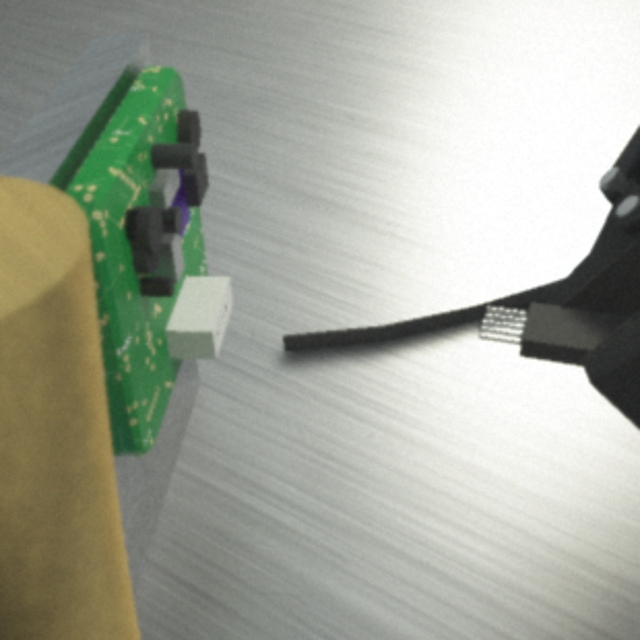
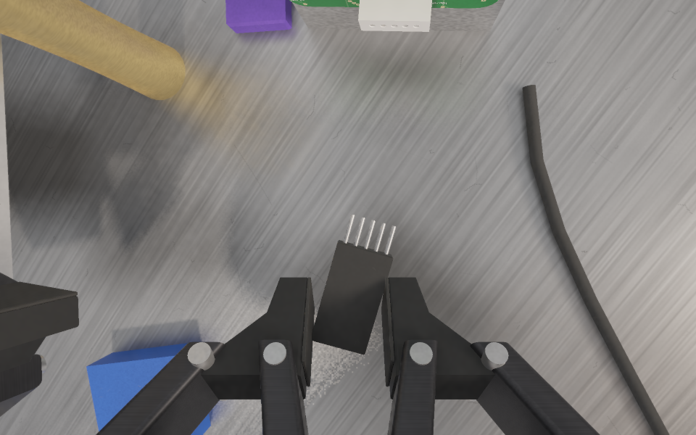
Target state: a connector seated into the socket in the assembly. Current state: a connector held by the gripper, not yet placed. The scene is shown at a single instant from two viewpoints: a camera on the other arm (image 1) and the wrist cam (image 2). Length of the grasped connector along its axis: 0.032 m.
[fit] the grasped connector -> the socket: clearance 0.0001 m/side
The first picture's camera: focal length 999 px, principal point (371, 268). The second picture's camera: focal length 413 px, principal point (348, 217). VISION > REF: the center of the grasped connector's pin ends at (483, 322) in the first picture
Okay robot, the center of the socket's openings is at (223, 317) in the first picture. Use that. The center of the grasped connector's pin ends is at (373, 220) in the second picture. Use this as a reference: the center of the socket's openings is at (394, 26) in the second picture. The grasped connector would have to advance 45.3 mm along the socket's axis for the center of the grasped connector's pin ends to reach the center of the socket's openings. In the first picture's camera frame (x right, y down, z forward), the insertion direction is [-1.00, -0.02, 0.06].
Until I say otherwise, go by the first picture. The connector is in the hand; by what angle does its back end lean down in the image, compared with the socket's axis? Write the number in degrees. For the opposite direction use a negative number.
+8

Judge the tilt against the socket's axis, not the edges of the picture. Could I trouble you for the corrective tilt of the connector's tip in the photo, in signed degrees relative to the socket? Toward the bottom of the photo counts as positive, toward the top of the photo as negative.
+8°

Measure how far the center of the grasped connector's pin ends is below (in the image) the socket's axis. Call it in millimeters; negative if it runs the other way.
0.0

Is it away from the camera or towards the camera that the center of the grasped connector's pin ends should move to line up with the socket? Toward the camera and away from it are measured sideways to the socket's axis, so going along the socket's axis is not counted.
away

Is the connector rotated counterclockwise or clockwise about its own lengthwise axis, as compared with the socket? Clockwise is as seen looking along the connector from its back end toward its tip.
clockwise

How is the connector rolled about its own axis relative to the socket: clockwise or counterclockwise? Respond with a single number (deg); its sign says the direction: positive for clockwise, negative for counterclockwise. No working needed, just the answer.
+9

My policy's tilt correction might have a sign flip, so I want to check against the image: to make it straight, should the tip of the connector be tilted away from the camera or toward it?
The tip should be tilted toward the camera.
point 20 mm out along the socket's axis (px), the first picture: (336, 319)
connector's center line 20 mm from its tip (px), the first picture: (601, 340)
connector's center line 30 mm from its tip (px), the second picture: (339, 337)
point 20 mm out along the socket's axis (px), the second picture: (387, 113)
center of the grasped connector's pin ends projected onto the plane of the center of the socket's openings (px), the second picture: (389, 24)
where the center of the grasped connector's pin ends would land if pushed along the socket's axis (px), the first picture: (221, 317)

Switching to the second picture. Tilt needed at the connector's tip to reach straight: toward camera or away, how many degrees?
Away, 2°

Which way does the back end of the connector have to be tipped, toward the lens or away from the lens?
Toward the lens
